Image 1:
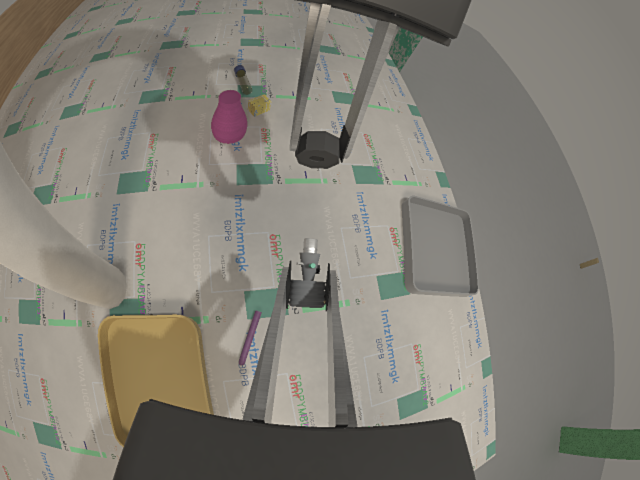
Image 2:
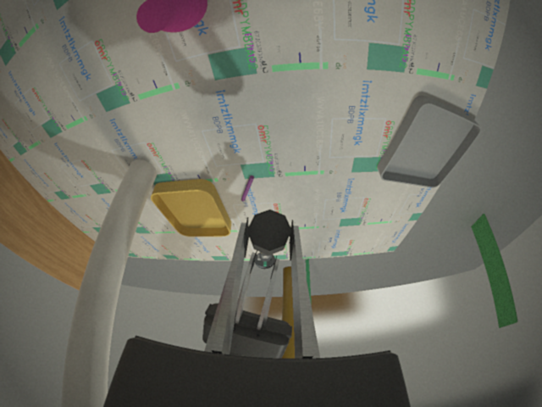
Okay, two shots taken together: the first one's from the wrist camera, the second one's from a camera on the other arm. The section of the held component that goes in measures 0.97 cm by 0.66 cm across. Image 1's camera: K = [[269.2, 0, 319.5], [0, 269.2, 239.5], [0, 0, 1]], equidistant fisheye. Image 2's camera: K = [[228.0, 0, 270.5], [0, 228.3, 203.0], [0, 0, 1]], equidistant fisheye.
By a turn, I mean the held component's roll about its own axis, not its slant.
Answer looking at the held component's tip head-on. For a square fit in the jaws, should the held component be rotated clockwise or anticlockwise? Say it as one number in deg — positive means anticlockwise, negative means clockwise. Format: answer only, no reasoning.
-14

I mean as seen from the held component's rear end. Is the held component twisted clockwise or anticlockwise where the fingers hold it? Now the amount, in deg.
14° clockwise

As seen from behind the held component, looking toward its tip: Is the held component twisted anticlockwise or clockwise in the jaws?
clockwise
